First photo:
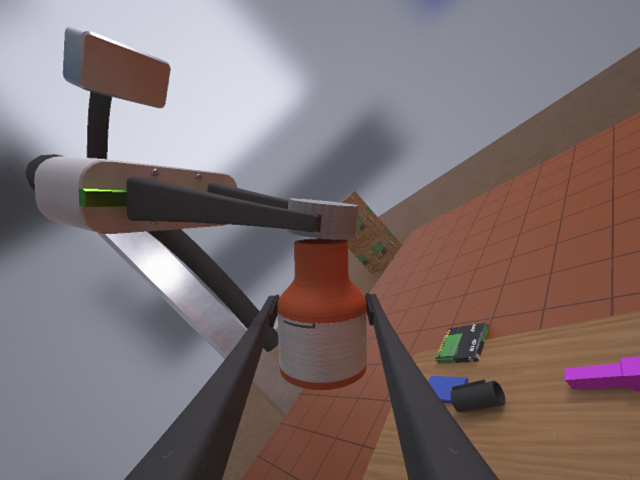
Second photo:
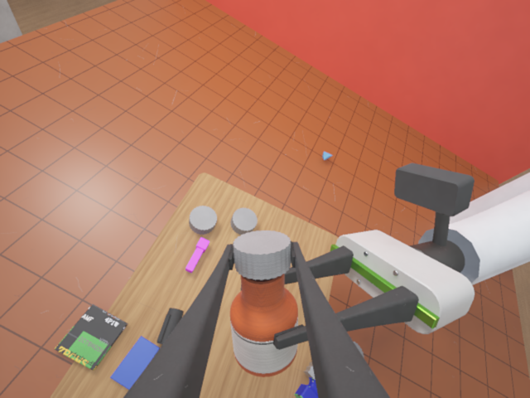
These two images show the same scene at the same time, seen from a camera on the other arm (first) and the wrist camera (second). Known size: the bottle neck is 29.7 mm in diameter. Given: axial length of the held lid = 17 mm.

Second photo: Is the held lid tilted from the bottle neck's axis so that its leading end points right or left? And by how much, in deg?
0 deg

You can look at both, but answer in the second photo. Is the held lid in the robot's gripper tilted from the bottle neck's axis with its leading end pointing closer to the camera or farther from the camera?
Closer

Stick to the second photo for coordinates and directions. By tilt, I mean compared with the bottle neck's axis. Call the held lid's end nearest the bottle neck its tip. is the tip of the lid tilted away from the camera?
no

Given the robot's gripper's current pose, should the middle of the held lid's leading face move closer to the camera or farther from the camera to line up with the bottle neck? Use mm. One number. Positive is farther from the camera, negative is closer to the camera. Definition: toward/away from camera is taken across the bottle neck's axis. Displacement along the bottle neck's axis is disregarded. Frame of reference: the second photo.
-0.4
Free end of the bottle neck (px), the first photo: (320, 240)
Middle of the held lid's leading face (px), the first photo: (320, 233)
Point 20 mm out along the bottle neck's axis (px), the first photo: (320, 204)
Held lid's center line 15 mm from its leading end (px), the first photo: (323, 205)
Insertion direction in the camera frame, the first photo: [0.02, 0.99, 0.11]
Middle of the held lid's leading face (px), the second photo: (263, 264)
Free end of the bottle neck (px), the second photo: (262, 269)
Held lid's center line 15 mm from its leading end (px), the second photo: (262, 243)
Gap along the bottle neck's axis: 4.3 mm
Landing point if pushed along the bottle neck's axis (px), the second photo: (263, 269)
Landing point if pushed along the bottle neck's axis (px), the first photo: (321, 241)
